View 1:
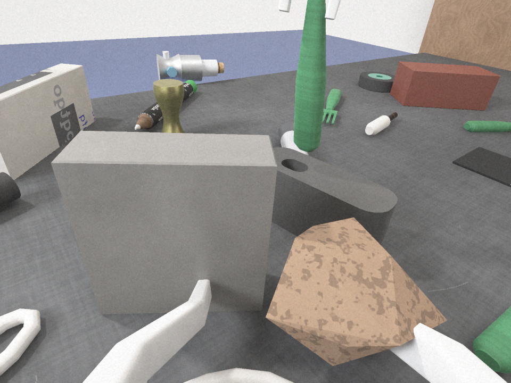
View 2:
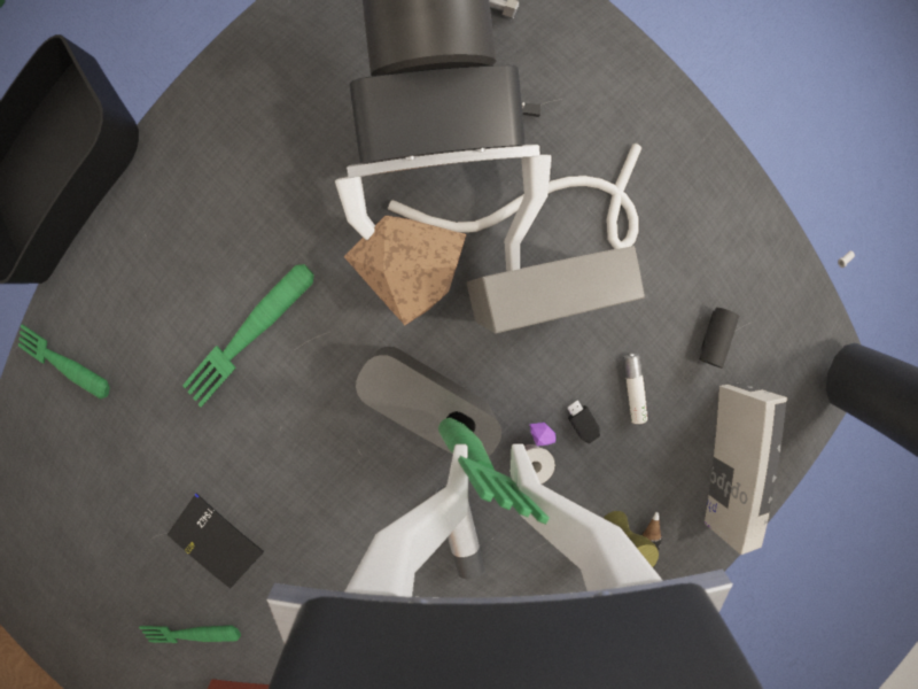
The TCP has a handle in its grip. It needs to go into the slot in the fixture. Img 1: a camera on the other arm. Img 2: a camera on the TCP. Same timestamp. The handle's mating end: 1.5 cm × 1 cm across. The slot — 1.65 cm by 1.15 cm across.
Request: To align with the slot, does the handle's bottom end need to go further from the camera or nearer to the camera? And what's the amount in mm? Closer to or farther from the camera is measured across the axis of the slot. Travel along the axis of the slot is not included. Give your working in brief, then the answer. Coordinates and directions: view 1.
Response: View 1: leading end at (306, 148), slot at (294, 165)
View 2: leading end at (452, 429), slot at (460, 424)
Let g be the gap along the axis, d the offset away from view 1's camera, and s the offset to the right in view 1
s ≈ 5.0 mm
In view 1 it looks 10.0 mm out along the axis: 0.88 g + 0.48 d - 0.01 s = 10.0
In view 2 it looks 1.3 mm out along the axis: 0.3 g + 0.92 d - 0.25 s = 1.3
Solving: g = 12.1 mm, d = -1.2 mm
Answer: further, 1.2 mm
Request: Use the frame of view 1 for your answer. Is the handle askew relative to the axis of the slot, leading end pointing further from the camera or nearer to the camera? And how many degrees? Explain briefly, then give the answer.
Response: If it were straight, the handle would be seen about 65° from end-on
It's seen about 57° from end-on
Its rear end leans 65 - 57 = 8° nearer to the camera, so its leading end points further from the camera
Answer: further, 8°
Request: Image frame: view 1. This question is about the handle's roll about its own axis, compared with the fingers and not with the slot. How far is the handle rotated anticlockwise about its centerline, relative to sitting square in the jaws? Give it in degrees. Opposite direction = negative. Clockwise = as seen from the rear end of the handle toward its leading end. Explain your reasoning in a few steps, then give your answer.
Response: Across its leading end, its midline runs from (299, 145) to (313, 150)
Square in the fingers, that would run from (298, 147) to (314, 148)
So it's rolled about 27° clockwise
Answer: -27
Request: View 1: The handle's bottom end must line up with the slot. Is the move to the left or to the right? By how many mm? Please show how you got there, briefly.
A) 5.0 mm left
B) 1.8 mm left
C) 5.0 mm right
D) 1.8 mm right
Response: Leading end at (306, 148), slot at (294, 165)
Gap along the axis ≈ 12.0 mm
Pushed straight in, it lands at (303, 167)
Its miss has a component of 8.8 px to the right
Scale that way ≈ 1.76 px/mm
Offset = 8.8 / 1.76 = 5.0 mm
Answer: A
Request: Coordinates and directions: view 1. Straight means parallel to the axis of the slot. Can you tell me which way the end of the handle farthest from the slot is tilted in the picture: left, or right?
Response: Left
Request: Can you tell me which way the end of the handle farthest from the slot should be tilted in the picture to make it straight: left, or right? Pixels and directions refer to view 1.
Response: Right
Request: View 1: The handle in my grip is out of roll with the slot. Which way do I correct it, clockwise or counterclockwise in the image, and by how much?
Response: Clockwise, by 4°.
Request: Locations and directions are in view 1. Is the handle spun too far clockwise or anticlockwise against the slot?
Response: anticlockwise
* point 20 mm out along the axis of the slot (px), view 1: (299, 132)
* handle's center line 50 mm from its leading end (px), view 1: (312, 54)
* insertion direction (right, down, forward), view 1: [-0.06, 0.83, 0.55]
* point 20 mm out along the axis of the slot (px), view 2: (463, 436)
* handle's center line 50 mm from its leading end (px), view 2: (470, 451)
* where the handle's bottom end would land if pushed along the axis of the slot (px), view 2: (450, 422)
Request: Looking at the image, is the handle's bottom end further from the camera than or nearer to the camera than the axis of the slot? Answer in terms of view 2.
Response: nearer
